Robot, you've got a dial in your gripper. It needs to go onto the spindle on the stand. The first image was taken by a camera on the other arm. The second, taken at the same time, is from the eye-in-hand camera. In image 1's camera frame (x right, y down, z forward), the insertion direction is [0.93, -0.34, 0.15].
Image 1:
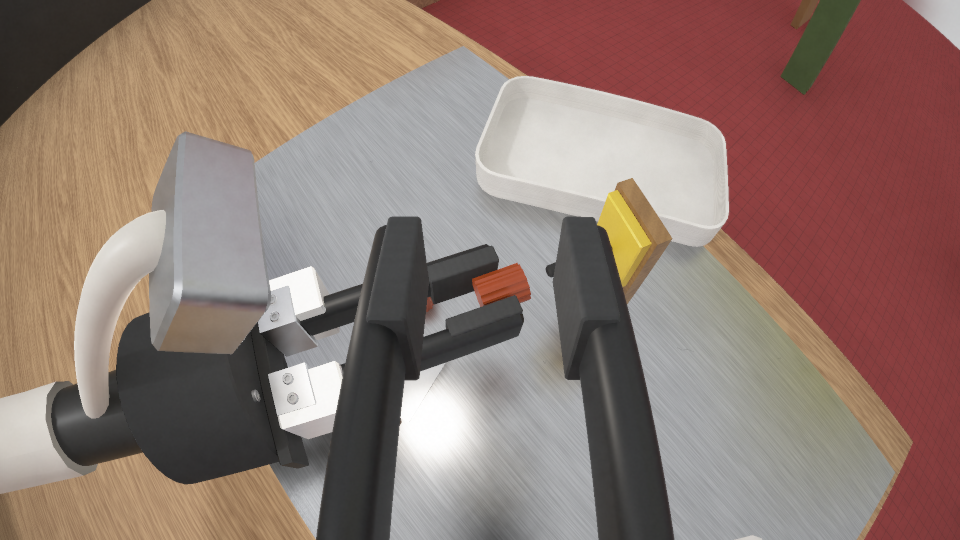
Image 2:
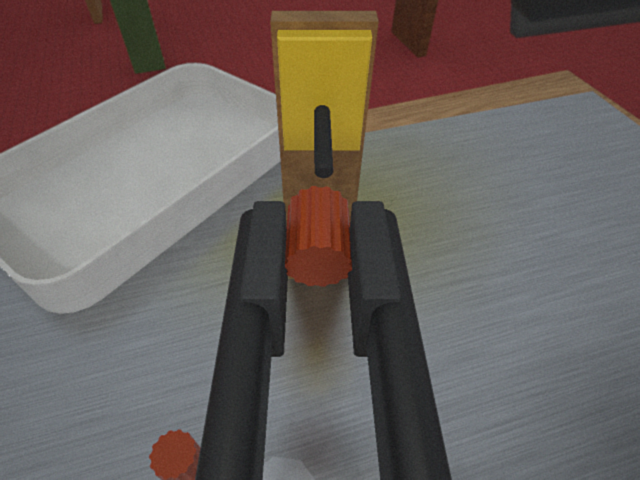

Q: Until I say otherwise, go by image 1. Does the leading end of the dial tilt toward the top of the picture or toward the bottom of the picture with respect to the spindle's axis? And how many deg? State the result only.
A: 1 degree down
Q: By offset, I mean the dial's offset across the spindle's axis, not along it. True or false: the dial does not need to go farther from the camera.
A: True
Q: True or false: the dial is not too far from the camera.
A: False
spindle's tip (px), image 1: [547, 272]
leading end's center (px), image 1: [523, 281]
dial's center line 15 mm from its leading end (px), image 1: [491, 292]
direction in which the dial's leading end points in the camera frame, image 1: [0.93, -0.33, 0.14]
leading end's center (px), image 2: [318, 208]
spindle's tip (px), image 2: [323, 173]
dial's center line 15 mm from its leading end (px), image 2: [318, 249]
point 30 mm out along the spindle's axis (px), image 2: [326, 252]
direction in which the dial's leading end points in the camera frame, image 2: [0.01, -0.78, 0.63]
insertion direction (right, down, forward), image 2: [0.00, -0.78, 0.63]
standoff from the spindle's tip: 11 mm
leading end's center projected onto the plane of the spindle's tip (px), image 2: [318, 183]
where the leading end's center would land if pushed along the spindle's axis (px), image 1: [544, 273]
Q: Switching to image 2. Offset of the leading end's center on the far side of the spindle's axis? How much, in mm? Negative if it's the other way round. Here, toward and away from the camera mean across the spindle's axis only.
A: +4
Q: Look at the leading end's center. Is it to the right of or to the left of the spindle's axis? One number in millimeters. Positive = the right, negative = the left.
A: -2
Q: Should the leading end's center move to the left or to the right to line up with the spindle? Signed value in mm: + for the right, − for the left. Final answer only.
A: +2
